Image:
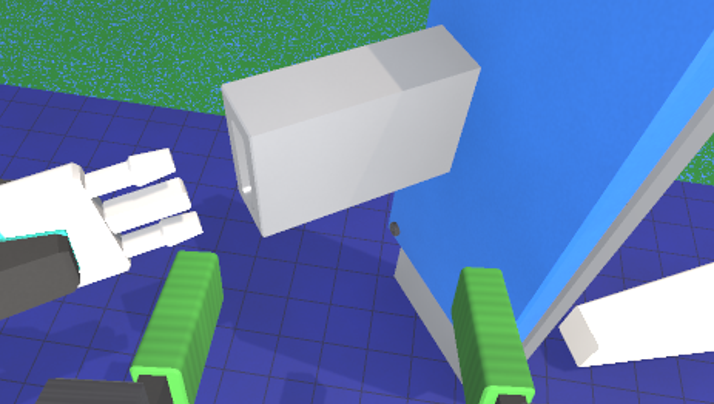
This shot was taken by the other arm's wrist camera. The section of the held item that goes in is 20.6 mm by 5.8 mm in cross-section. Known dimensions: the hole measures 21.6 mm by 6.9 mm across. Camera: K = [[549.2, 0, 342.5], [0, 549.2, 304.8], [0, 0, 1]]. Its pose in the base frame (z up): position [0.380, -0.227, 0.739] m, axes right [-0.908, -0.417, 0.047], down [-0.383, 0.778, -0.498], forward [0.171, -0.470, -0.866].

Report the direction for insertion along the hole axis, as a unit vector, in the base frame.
[-0.63, -0.78, 0.00]
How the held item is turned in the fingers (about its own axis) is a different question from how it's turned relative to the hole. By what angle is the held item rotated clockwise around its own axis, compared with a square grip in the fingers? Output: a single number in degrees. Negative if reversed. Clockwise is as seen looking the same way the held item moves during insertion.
-2
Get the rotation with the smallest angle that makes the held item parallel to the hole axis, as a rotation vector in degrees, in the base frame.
[4, -4, 5]
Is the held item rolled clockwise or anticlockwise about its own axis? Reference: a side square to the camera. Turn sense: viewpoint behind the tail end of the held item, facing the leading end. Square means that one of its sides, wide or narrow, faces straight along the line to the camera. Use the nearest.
Clockwise
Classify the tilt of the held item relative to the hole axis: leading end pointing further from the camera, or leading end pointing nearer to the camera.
Nearer
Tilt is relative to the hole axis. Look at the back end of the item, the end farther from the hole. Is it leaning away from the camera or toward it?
Away
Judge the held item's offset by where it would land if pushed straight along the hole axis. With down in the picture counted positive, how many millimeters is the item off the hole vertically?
1 mm
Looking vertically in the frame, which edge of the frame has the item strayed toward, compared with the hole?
The bottom edge
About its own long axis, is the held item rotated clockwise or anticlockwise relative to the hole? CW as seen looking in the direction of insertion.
Anticlockwise
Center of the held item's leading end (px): (186, 192)
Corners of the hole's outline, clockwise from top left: (230, 116), (243, 139), (254, 212), (242, 191)
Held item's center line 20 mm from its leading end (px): (91, 223)
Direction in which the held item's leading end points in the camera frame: [0.93, -0.34, 0.13]
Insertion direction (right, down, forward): [0.90, -0.36, 0.26]
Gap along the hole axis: 13 mm
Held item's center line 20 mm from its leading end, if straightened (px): (89, 223)
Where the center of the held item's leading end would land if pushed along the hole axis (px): (244, 173)
